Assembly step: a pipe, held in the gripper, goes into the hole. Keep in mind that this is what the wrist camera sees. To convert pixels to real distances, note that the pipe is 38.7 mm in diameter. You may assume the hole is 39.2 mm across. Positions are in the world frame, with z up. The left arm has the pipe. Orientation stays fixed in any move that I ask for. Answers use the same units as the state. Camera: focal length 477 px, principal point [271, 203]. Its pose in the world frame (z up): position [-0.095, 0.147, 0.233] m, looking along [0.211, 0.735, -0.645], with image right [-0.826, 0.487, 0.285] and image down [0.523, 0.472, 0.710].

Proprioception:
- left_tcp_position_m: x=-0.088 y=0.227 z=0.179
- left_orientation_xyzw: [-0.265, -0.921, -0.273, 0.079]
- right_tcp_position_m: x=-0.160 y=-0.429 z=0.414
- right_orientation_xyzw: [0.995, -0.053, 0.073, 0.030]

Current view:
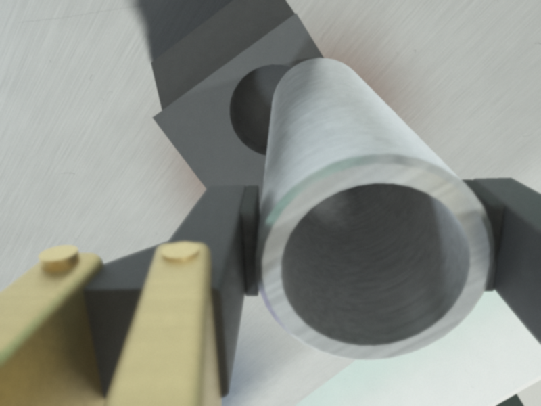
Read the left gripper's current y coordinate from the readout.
0.227
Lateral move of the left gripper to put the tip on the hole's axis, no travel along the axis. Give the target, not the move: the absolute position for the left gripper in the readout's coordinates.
x=-0.071 y=0.221 z=0.175
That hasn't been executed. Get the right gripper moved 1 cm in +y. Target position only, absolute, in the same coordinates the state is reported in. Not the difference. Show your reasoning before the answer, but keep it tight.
Now at x=-0.160 y=-0.429 z=0.414
Move by x=0.000 y=0.010 z=0.000
x: -0.160 + 0.000 = -0.160
y: -0.429 + 0.010 = -0.419
z: 0.414 + 0.000 = 0.414
=> x=-0.160 y=-0.419 z=0.414
